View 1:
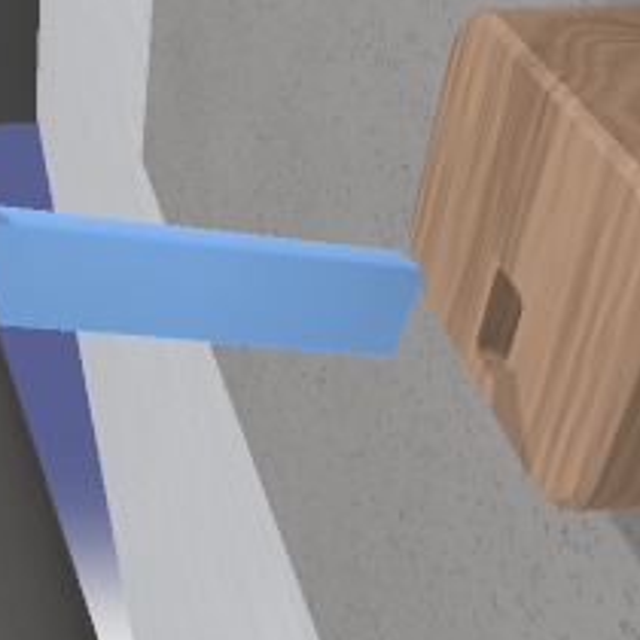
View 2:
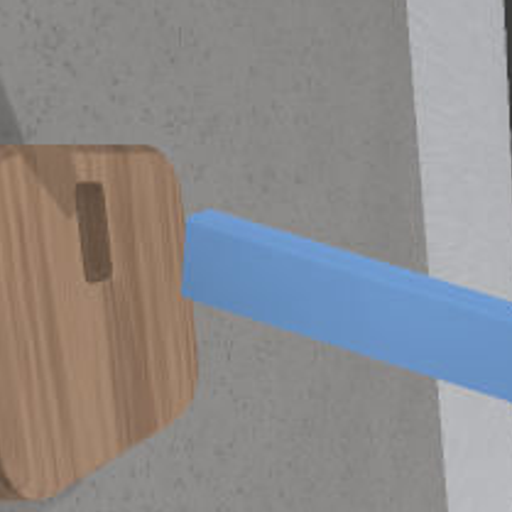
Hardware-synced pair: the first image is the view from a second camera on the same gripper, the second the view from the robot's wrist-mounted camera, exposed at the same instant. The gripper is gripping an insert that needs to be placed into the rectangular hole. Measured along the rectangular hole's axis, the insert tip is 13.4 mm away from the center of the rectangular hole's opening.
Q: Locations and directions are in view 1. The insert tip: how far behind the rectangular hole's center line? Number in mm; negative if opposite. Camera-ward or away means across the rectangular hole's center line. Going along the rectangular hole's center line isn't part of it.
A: -2
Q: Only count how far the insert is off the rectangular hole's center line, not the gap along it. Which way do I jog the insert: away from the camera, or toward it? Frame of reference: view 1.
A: away
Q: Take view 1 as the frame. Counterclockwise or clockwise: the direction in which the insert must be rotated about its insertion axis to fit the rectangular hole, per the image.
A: clockwise
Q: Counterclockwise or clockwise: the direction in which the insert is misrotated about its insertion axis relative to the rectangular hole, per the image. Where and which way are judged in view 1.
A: counterclockwise
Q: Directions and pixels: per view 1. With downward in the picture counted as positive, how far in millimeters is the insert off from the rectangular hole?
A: -3 mm
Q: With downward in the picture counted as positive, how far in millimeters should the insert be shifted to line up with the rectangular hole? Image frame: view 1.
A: +3 mm
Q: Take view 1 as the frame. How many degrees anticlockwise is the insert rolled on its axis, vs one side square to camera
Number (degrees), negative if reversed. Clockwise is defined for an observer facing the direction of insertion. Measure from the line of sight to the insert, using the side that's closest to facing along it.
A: -25
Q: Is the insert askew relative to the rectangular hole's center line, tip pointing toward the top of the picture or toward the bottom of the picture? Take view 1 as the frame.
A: Down
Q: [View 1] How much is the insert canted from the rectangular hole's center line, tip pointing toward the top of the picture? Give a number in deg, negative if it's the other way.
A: -6
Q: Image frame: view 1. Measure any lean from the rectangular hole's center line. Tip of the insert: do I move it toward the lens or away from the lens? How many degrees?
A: Toward the lens, 20°
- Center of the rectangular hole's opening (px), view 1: [498, 326]
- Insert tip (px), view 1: [392, 303]
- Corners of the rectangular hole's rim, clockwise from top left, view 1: [498, 262], [524, 301], [498, 389], [474, 348]
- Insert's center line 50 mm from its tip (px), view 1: [19, 267]
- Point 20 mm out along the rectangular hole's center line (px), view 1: [336, 330]
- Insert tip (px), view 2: [197, 253]
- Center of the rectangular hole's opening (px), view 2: [94, 232]
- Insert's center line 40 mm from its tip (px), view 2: [462, 336]
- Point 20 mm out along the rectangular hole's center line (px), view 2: [240, 226]
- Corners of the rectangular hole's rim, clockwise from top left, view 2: [73, 182], [103, 180], [113, 278], [85, 285]
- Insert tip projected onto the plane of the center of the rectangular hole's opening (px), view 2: [99, 256]
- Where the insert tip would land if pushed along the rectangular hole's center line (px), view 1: [502, 300]
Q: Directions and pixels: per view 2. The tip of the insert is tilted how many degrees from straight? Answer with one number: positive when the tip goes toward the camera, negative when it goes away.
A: -10°
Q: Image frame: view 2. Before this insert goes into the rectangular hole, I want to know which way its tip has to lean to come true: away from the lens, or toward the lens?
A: Toward the lens
